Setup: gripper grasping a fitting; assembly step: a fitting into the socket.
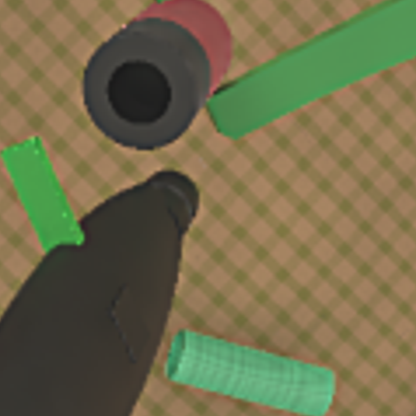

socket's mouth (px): (138,92)
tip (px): (171,197)
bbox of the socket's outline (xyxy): [107, 60, 171, 124]
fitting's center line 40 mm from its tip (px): (72,359)
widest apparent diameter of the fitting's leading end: 61 px
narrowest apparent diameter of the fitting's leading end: 55 px
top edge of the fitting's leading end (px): (168,168)
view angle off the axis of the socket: 21°
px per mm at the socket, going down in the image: 8.4
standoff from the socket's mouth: 0.13 cm
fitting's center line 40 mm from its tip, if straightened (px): (76,357)
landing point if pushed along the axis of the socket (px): (173,193)
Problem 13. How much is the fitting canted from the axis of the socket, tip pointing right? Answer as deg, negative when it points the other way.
1
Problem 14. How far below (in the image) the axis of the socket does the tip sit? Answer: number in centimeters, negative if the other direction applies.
1.23
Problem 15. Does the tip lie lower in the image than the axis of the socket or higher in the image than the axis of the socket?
lower
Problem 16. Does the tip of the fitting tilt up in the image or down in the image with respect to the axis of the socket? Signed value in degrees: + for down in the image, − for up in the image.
0
